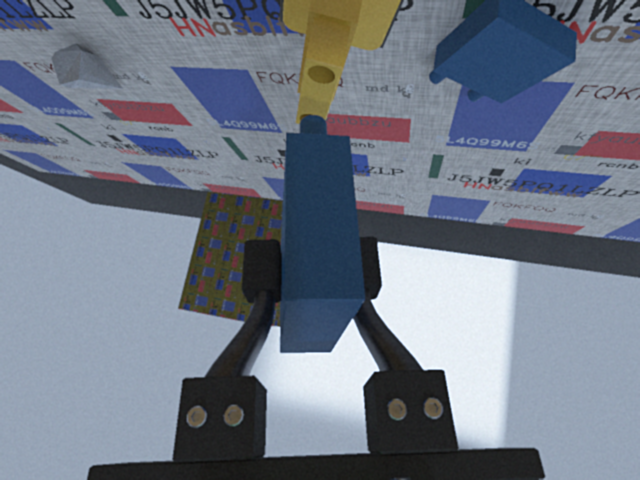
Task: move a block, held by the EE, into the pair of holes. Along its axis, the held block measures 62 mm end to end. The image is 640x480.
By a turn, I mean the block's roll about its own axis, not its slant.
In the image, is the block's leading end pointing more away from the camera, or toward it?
Away
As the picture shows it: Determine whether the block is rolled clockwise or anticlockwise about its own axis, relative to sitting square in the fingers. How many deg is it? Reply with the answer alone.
6° clockwise
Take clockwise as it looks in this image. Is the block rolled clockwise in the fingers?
Yes
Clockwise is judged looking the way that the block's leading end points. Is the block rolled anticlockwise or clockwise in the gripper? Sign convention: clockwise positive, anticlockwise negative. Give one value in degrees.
+6
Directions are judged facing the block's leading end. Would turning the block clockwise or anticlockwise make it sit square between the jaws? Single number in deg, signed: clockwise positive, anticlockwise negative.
+6
